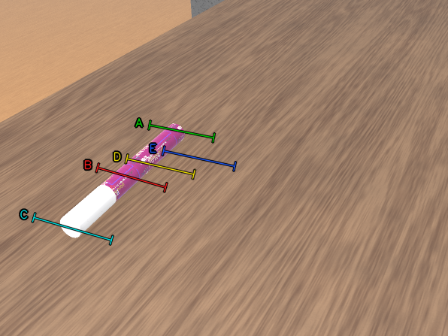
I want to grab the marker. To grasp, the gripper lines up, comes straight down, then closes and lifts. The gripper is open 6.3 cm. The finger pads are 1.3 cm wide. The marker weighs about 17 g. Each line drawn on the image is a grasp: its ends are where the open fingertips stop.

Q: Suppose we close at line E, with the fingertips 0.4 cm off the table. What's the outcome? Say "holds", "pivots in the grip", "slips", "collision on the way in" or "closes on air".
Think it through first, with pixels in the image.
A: Open fingertips: (163, 150) and (234, 166)
Way in: a finger hits the marker at (155, 141).
Answer: collision on the way in
